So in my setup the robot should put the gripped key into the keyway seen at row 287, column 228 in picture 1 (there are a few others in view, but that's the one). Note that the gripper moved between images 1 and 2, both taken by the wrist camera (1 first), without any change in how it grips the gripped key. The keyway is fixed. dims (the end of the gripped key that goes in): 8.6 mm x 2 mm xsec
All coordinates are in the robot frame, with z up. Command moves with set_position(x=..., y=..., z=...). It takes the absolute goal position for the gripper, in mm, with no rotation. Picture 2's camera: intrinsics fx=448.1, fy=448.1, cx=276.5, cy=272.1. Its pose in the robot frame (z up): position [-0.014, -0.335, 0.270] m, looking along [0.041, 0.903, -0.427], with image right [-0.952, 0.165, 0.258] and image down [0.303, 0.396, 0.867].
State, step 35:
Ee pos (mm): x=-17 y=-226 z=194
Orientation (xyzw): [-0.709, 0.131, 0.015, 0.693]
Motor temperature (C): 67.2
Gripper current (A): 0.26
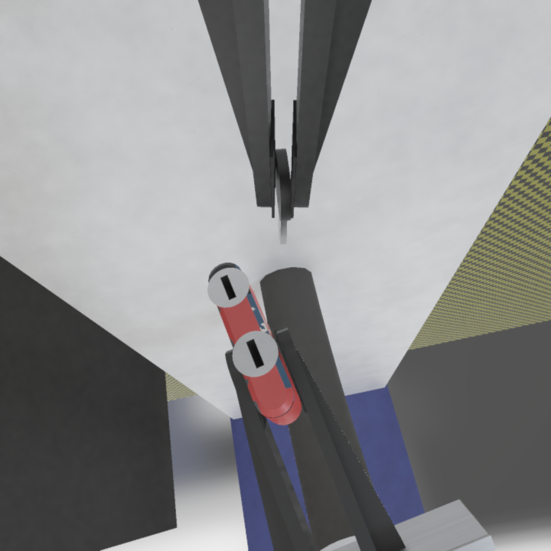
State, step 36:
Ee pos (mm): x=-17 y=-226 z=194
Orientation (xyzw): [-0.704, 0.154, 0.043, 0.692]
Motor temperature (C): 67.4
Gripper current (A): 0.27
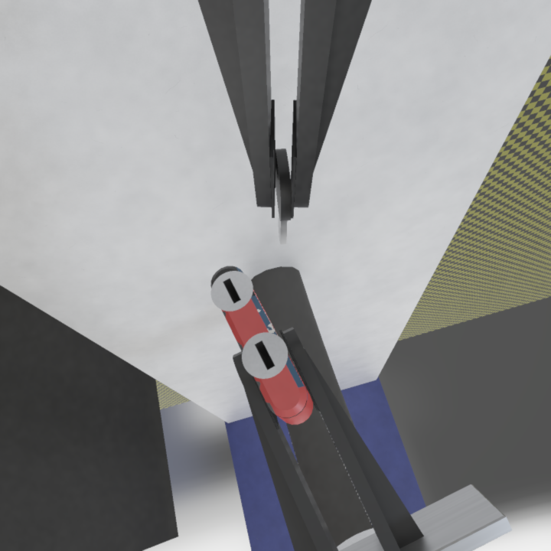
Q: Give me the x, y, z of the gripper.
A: x=-17 y=-226 z=194
